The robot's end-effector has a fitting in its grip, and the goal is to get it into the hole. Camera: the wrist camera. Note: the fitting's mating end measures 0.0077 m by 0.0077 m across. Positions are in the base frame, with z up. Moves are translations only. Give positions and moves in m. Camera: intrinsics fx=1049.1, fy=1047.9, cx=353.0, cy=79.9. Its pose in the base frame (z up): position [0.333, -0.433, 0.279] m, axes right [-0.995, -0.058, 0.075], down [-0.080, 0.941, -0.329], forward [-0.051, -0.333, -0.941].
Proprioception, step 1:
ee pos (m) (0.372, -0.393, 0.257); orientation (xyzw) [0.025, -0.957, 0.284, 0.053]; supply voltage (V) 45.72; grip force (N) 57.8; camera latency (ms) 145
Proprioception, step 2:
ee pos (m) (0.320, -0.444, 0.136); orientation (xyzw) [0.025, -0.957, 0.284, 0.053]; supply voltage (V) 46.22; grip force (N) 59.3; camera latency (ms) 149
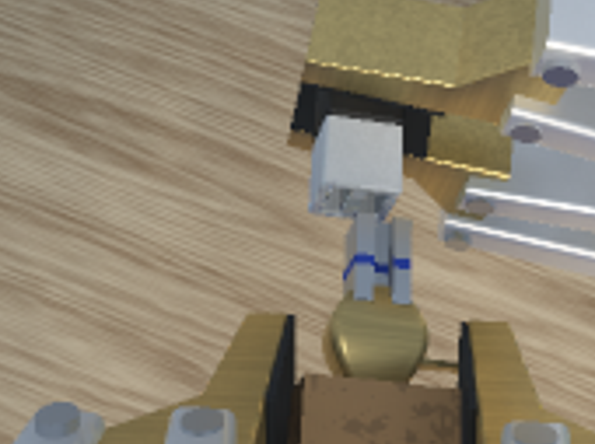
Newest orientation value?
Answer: [0.025, -0.957, 0.284, 0.053]

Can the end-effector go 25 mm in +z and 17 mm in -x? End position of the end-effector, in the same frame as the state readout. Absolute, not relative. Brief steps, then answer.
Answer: Now at (0.320, -0.444, 0.136)
Move by (-0.017, 0.000, 0.025)
x: 0.320 - 0.017 = 0.303
y: -0.444 + 0.000 = -0.444
z: 0.136 + 0.025 = 0.161
So: (0.303, -0.444, 0.161)

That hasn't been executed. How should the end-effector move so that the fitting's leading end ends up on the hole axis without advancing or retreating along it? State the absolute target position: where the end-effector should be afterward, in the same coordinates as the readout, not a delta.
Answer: (0.324, -0.444, 0.136)
